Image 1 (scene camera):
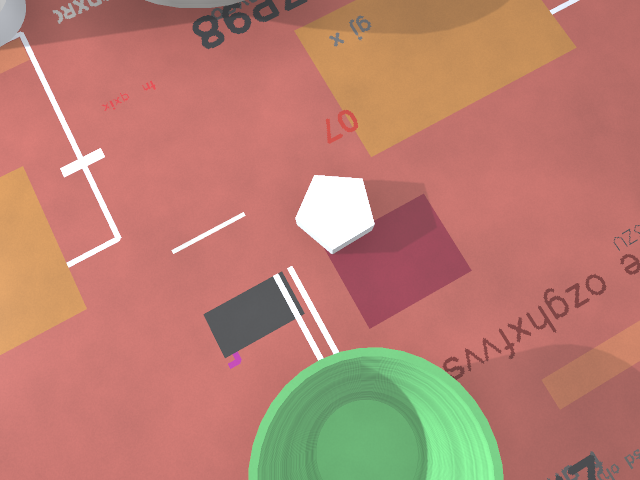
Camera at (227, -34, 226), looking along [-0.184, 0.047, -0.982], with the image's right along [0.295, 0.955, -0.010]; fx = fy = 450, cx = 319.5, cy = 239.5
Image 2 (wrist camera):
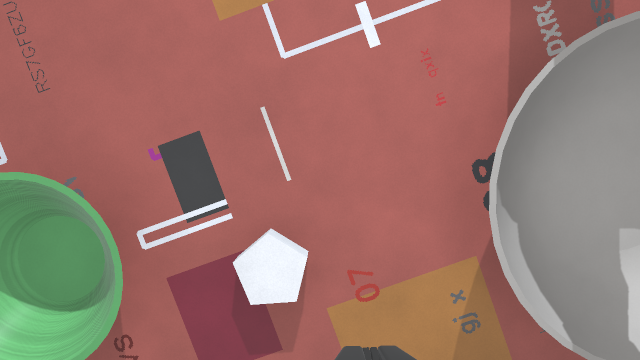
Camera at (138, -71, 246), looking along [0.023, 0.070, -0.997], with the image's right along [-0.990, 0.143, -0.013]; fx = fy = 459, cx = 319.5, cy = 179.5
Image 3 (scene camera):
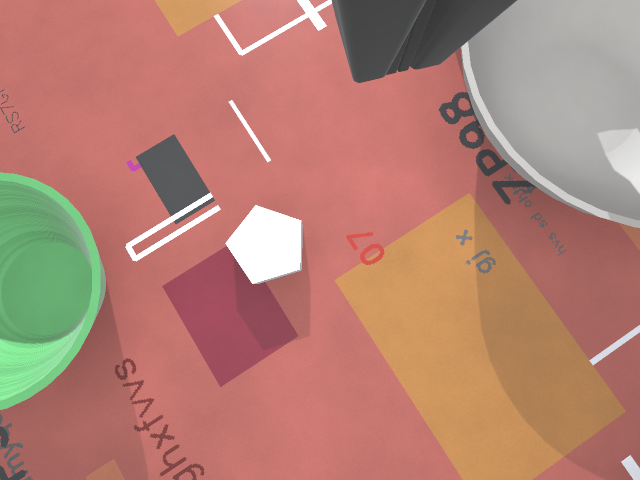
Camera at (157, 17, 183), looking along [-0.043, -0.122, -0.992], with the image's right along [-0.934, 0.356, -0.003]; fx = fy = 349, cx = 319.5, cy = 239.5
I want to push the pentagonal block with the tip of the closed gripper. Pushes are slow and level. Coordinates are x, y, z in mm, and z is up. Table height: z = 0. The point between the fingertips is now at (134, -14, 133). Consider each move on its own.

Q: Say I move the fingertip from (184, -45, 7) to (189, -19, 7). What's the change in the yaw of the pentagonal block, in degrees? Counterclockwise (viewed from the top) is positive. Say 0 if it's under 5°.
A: 25

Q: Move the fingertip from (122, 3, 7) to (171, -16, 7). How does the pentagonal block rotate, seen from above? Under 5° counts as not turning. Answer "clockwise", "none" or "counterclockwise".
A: counterclockwise

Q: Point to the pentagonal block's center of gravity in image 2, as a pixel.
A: (272, 268)

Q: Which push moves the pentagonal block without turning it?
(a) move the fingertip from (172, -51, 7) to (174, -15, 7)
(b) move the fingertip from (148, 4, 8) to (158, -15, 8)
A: (a)

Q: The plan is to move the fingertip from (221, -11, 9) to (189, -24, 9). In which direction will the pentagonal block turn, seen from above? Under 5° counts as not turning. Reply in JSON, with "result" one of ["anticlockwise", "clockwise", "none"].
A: {"result": "clockwise"}

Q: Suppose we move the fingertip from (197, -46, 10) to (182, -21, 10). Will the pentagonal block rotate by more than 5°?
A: No.

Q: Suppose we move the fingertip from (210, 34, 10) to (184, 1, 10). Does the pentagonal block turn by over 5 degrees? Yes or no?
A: No
